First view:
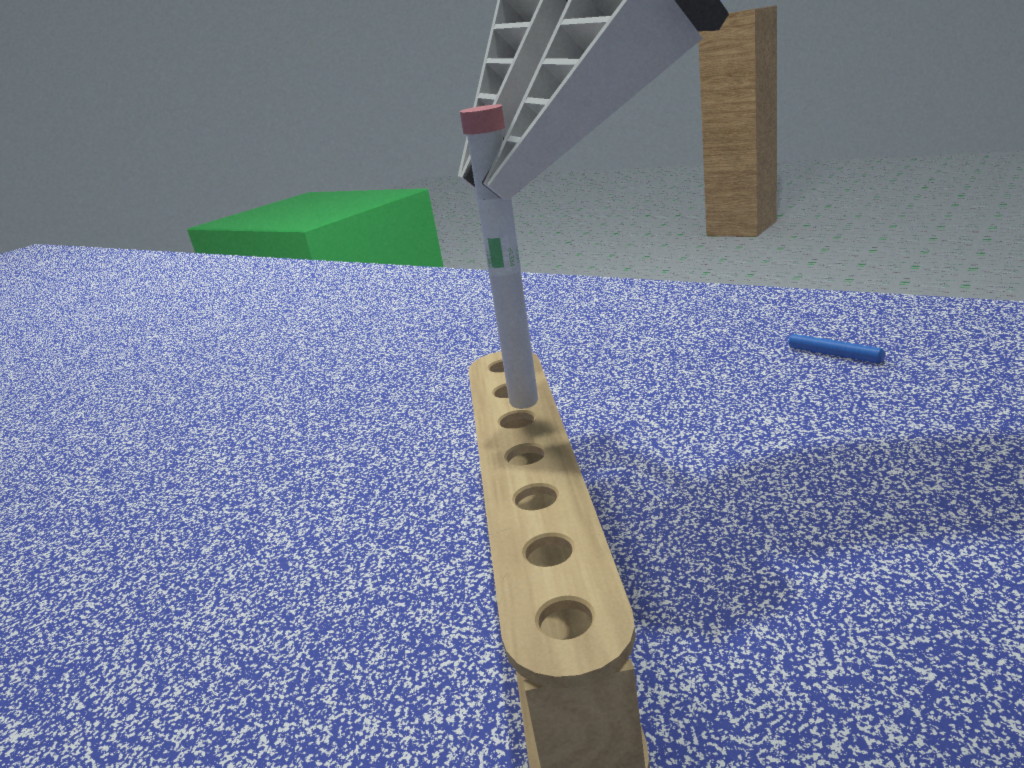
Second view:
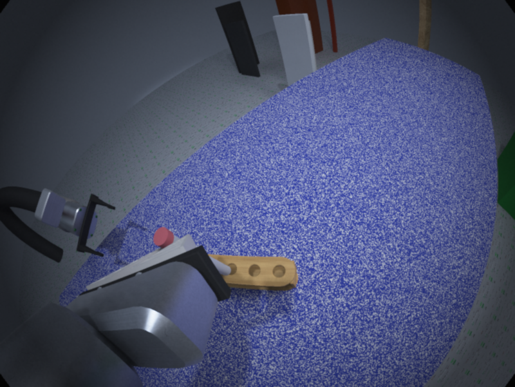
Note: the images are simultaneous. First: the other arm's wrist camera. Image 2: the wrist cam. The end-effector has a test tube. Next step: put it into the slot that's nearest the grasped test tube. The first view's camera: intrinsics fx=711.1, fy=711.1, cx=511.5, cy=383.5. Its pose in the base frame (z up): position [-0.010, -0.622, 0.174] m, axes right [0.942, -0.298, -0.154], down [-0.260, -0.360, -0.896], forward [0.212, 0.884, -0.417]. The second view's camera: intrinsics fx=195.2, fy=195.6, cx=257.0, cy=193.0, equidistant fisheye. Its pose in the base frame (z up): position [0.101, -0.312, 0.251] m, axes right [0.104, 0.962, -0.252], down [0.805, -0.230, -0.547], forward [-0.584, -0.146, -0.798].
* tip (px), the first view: [524, 402]
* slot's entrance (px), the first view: [516, 419]
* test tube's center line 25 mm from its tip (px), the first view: [515, 341]
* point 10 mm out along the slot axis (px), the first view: [512, 395]
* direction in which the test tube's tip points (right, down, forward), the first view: [0.14, 0.88, 0.45]
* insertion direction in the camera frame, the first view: [0.15, 0.90, 0.42]
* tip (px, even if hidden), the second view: [226, 270]
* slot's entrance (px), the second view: [230, 269]
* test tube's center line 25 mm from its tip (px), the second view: [215, 265]
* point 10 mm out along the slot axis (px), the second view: [227, 267]
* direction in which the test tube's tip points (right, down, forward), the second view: [0.29, 0.53, 0.80]
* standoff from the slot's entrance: 7 mm
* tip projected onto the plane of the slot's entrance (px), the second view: [229, 272]
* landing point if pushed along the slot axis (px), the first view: [526, 418]
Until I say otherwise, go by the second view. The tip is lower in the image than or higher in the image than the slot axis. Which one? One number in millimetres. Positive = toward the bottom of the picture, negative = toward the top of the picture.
4
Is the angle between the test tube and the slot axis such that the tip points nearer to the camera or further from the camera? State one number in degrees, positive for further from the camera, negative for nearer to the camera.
-1.6
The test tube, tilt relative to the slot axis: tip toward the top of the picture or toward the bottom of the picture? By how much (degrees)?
up, 1.6°
